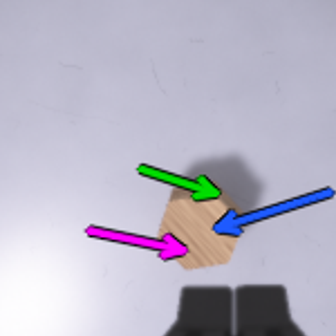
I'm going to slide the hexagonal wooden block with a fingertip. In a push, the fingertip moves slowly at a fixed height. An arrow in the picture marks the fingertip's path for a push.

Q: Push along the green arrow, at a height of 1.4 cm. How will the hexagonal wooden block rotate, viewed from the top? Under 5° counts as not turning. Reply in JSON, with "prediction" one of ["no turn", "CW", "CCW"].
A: {"prediction": "CW"}
